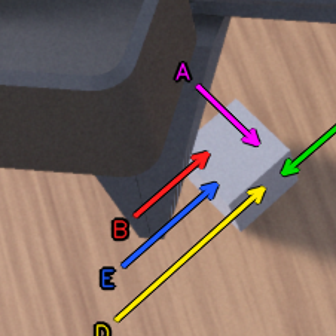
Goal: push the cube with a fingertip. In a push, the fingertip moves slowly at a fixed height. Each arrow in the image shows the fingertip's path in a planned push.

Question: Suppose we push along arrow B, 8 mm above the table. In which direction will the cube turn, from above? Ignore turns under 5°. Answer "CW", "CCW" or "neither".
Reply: CW
